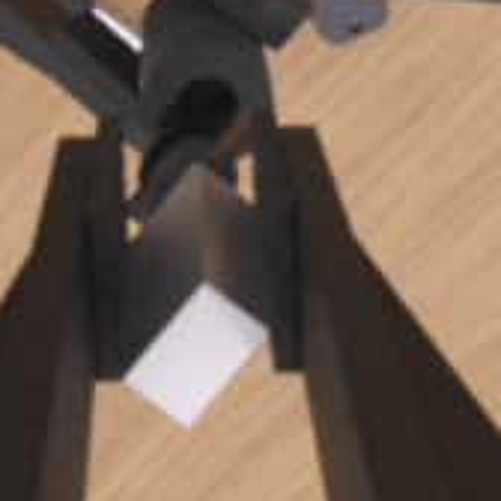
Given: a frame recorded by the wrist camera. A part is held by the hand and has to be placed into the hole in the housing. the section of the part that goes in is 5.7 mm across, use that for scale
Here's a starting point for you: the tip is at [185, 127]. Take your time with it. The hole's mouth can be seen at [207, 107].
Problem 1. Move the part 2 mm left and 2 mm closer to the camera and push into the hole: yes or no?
No. That move goes the wrong way. Swing the part's tail end 8 degrees farther from the camera, pivoting on its tip. Shift the part 2 mm right and 2 mm closer to the camera. Then push it straight in.
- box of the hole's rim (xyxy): [174, 76, 239, 136]
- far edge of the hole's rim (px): [209, 136]
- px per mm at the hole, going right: 10.0
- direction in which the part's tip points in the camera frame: [0.00, -0.16, 0.99]
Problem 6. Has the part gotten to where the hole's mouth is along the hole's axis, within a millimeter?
yes
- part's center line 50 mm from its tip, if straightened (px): [203, 445]
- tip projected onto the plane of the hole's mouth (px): [185, 125]
